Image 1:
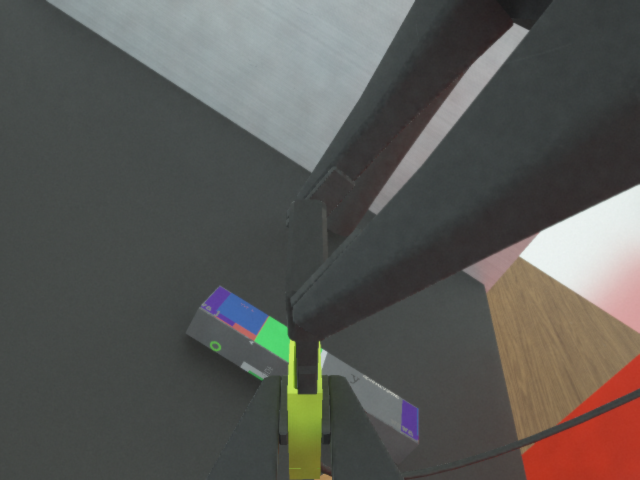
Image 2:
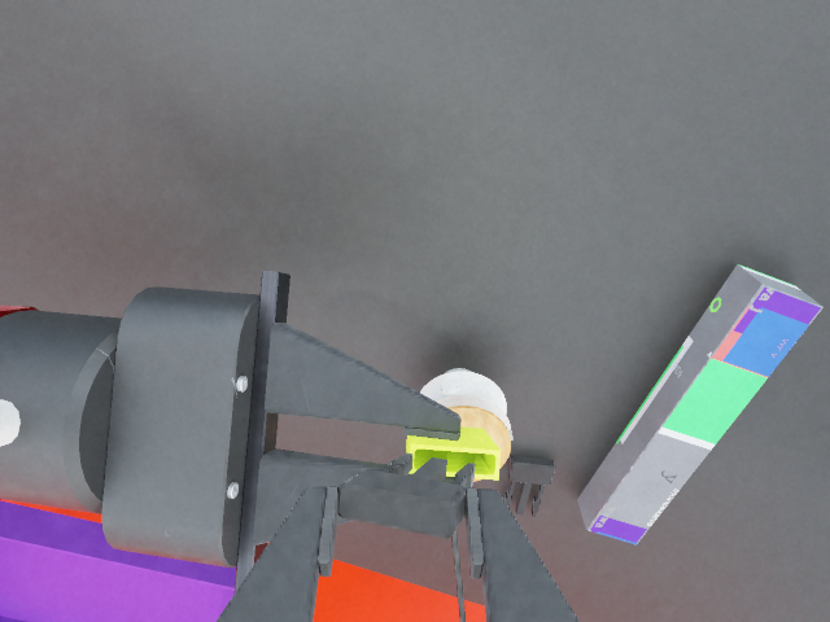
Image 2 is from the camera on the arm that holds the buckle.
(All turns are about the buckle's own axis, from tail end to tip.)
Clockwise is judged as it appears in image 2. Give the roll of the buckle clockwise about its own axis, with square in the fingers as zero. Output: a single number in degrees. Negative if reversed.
5
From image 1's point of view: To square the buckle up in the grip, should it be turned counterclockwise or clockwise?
counterclockwise
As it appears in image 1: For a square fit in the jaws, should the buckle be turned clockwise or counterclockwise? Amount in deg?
counterclockwise, 5 degrees
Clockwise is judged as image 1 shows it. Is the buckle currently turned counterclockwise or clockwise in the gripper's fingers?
clockwise
